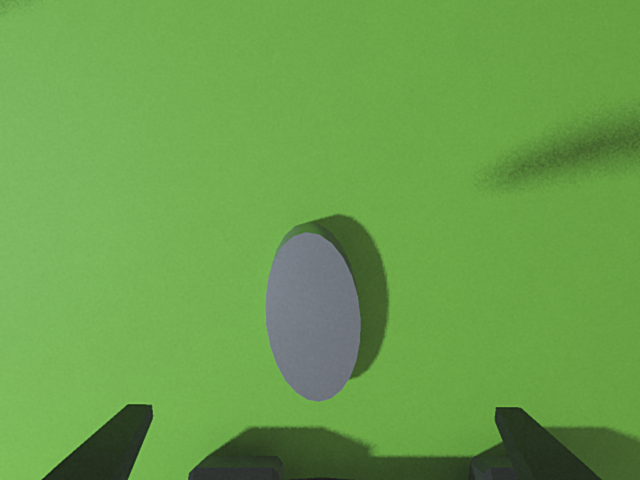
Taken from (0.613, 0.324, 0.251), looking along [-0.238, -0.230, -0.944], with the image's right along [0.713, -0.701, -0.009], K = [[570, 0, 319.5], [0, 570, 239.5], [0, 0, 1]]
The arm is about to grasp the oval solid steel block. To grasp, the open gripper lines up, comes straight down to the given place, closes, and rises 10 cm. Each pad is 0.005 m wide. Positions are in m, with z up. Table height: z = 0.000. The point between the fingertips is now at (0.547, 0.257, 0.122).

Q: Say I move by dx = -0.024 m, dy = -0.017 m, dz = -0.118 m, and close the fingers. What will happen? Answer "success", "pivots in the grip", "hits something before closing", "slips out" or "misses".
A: success
